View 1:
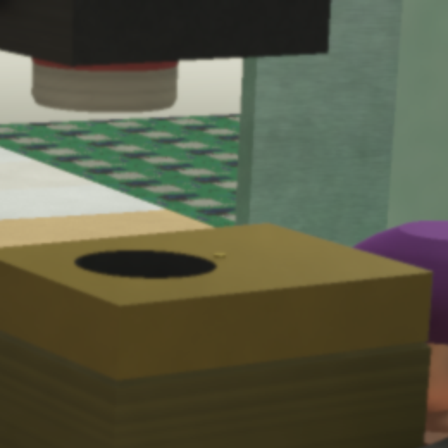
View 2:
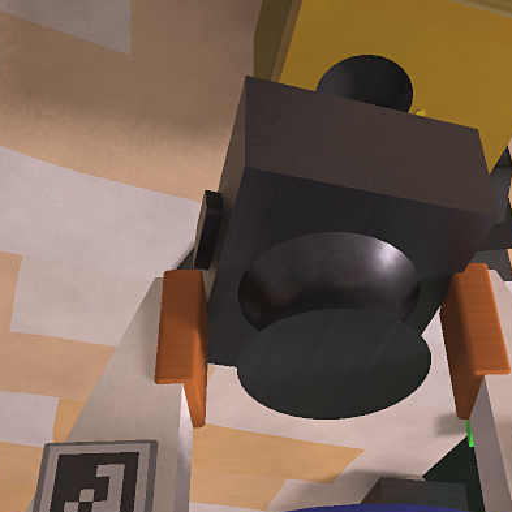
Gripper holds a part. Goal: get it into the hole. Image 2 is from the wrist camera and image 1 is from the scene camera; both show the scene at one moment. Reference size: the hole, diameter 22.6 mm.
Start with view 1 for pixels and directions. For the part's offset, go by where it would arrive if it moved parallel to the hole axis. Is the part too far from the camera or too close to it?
Too close to the camera, by 8.2 mm.
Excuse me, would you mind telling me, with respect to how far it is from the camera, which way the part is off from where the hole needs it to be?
Too near the camera
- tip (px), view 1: (104, 103)
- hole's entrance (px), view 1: (145, 263)
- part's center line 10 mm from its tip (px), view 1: (105, 35)
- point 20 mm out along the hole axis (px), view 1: (149, 135)
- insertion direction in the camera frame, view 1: [-0.03, 0.94, 0.34]
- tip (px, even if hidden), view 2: (321, 179)
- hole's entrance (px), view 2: (363, 99)
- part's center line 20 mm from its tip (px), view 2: (326, 250)
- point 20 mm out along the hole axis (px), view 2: (370, 159)
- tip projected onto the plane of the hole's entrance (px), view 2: (315, 101)
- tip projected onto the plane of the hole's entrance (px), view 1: (99, 273)
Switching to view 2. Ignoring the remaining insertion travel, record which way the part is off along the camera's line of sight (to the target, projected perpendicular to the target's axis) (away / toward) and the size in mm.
Toward, 1.1 mm
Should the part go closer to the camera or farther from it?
Farther
